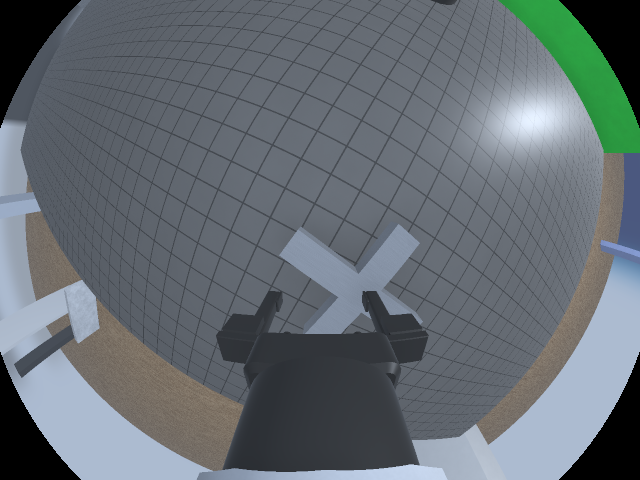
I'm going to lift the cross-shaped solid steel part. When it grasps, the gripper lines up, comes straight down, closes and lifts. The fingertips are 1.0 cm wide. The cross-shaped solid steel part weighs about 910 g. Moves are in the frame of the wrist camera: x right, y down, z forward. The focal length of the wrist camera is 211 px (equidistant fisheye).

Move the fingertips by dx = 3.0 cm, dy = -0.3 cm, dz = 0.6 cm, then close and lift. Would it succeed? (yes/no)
yes
